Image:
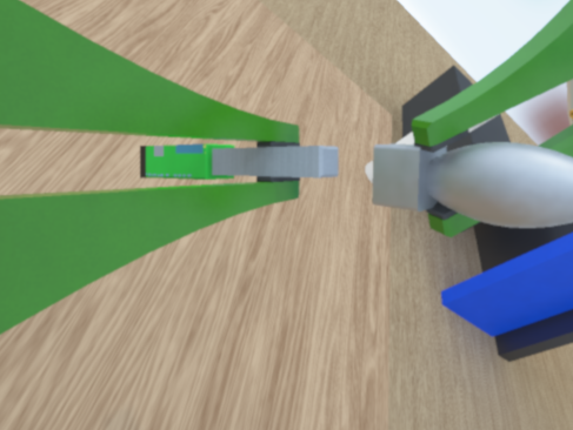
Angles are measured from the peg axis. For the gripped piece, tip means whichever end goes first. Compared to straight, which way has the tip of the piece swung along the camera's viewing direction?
Away from the camera
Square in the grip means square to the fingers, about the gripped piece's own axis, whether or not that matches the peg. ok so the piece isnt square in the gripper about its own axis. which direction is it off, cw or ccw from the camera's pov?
cw
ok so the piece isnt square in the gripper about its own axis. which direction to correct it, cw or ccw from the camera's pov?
ccw
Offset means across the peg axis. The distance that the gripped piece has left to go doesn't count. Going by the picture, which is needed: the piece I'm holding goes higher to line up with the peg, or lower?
higher
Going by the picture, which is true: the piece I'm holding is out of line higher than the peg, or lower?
lower
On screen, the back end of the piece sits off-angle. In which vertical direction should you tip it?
Up
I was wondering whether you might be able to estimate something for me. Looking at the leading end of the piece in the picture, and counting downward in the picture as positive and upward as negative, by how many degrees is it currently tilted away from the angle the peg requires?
-4°
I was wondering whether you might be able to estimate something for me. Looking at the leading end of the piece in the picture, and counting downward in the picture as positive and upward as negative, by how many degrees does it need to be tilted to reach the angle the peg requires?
+4°
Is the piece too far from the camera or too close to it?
Too far from the camera, by 9.0 mm.
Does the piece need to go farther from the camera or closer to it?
Closer to the camera, by 9.0 mm.
